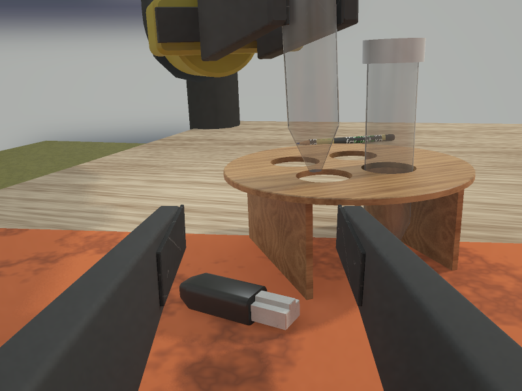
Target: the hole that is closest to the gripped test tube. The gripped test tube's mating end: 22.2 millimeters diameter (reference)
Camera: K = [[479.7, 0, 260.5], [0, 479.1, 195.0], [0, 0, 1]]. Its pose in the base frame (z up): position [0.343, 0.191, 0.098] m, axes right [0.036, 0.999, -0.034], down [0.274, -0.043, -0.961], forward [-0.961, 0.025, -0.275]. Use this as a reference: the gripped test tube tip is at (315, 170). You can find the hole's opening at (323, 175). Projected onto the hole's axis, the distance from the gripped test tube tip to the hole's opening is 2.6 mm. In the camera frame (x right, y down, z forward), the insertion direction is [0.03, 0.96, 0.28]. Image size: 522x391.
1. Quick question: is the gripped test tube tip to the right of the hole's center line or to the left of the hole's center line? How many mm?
Left, 4 mm
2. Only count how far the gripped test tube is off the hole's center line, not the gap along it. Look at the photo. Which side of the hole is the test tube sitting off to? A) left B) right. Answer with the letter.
A
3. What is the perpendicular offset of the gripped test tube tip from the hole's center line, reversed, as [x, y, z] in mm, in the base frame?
[-1.2, 4.0, 0.0]
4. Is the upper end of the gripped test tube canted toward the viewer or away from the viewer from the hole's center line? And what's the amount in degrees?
Toward, 1°
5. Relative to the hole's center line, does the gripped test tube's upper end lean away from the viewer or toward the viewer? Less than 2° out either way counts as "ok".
ok
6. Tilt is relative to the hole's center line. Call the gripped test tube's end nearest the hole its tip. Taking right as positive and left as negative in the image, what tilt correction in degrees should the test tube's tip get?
-2°
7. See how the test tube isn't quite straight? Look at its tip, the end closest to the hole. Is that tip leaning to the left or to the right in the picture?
Right
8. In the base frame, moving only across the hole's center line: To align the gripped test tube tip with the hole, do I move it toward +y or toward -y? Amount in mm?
+y, 4 mm
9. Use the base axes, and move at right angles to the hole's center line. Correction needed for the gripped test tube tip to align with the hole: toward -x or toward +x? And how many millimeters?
-x, 1 mm
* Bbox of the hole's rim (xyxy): [295, 169, 352, 182]
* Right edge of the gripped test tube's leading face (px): (321, 170)
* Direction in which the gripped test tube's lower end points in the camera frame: [0.07, 0.95, 0.29]
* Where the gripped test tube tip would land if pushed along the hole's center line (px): (315, 176)
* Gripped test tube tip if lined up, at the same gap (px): (323, 169)
